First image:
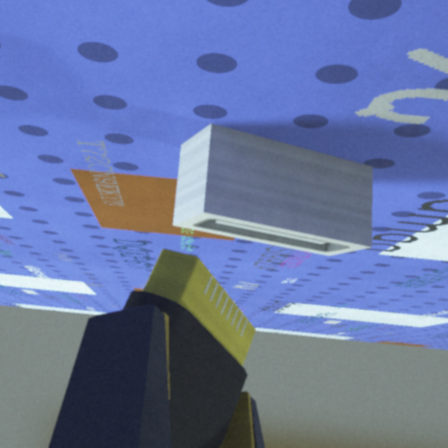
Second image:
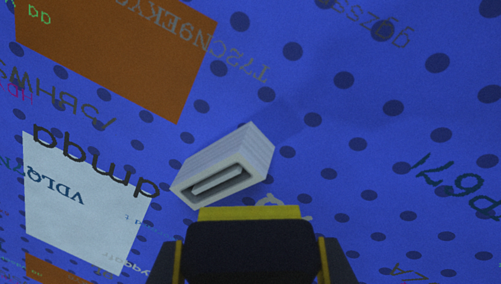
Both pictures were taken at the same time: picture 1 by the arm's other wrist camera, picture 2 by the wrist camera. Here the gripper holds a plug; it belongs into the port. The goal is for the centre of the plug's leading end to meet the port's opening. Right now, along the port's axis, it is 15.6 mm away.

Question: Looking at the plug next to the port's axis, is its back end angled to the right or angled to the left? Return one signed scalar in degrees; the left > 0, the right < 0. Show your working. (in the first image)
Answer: Leading end at (213, 292)
20 mm back along its center line: (172, 391)
If it were straight, that would be at (204, 400)
The difference has a component of 31.6 px to the left
At about 5.44 px/mm, that's 31.6 / 5.44 = 5.8 mm
Its back end leans asin(5.8 / 20) = 17° that way, so its leading end points to the right
=> 17

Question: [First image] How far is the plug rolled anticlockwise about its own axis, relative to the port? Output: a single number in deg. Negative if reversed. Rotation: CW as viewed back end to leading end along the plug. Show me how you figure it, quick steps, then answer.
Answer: Across its leading end, its midline runs from (196, 287) to (231, 297)
Matched to the port, that would run from (204, 293) to (223, 290)
So it's rolled about 39° clockwise
=> -39

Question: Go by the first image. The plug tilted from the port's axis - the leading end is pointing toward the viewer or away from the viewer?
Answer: away

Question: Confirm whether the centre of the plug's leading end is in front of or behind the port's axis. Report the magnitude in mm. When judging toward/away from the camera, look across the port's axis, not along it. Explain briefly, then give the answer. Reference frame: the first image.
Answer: The first image: leading end at (213, 292), port at (273, 236)
The second image: leading end at (249, 214), port at (214, 184)
Let g be the gap along the axis, d the offset away from the first image's camera, and s the offset to the right in the first image
s ≈ -11.5 mm
In the first image it looks 11.6 mm out along the axis: 0.98 g + 0.22 d + 0.01 s = 11.6
In the second image it looks 15.7 mm across the axis (right is positive): -1.0 d + 0.01 s = 15.7
Solving: g = 15.5 mm, d = -15.8 mm
=> in front, 15.8 mm
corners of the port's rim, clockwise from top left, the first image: (194, 225), (211, 218), (348, 246), (326, 251)
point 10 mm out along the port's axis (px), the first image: (270, 280)
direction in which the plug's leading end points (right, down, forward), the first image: [0.40, -0.83, 0.39]
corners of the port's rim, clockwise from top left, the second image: (179, 191), (237, 161), (252, 176), (193, 203)
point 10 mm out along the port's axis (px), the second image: (205, 202)
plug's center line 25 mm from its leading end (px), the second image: (250, 270)
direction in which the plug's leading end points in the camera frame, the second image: [-0.01, -0.47, 0.89]
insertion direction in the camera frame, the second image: [0.25, -0.63, 0.74]
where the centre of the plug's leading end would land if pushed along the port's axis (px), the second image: (259, 183)
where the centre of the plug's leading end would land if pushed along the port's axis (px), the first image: (220, 215)

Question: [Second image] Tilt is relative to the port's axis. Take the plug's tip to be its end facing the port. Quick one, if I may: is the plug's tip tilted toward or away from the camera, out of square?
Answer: Away

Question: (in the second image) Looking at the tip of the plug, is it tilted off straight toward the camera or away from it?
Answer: Away
